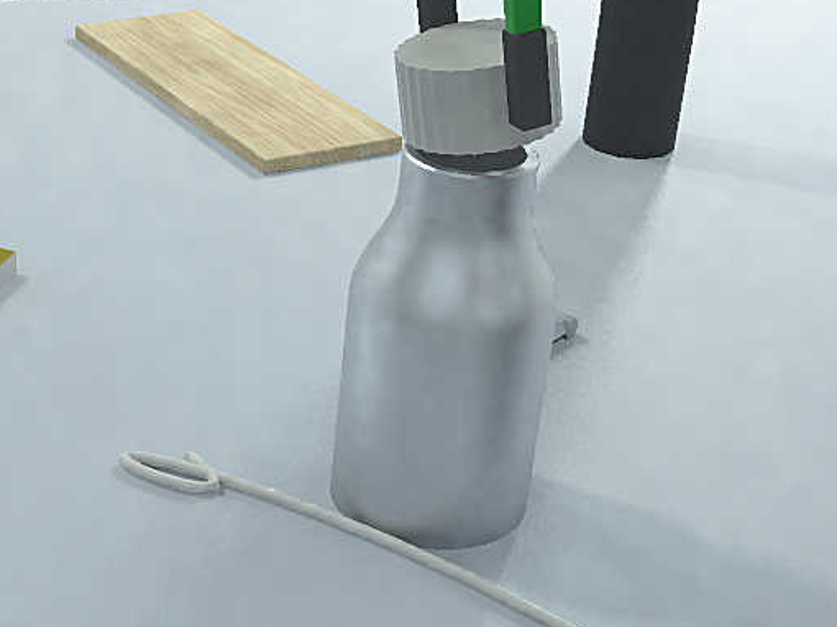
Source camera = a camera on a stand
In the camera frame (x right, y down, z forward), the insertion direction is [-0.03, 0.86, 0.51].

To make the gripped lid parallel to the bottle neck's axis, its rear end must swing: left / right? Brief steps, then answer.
Lower end at (481, 125)
20 mm back along its center line: (476, 60)
If it were straight, that would be at (490, 61)
The difference has a component of 13.8 px left
At about 3.46 px/mm, that's 13.8 / 3.46 = 4.0 mm
Its rear end leans asin(4.0 / 20) = 12° that way, so its lower end points right
So: right
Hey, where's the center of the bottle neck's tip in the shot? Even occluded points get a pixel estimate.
(471, 150)
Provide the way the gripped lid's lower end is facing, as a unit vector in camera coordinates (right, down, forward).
[0.16, 0.87, 0.47]
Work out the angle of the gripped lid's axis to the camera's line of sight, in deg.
70
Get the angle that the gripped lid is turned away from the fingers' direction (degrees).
0
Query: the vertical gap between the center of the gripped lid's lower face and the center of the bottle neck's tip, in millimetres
7.6
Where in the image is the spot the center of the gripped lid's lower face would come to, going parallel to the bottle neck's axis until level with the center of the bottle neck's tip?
(478, 149)
